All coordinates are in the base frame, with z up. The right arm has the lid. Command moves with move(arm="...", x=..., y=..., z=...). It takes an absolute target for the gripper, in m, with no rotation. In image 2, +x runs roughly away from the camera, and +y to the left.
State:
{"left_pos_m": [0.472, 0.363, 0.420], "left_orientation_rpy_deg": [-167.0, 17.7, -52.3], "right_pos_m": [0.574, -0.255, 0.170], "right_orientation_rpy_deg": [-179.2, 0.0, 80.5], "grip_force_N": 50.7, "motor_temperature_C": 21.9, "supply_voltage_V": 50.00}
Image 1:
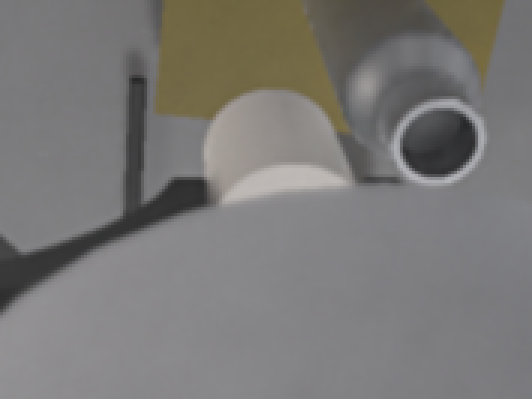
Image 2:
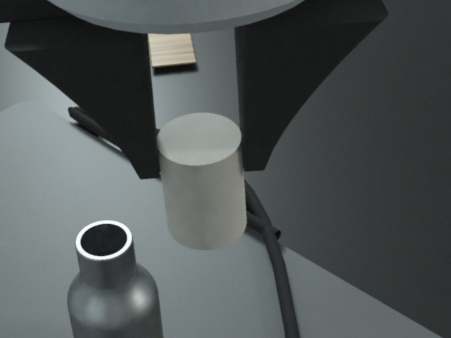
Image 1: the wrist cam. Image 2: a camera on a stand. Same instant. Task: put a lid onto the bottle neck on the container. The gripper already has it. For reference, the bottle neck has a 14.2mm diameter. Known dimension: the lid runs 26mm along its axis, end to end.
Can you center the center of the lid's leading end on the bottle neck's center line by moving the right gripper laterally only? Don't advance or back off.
move(arm="right", x=0.579, y=-0.230, z=0.170)
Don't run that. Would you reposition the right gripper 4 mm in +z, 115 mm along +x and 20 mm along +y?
move(arm="right", x=0.689, y=-0.235, z=0.174)
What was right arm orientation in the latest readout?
[-179.2, 0.0, 80.5]
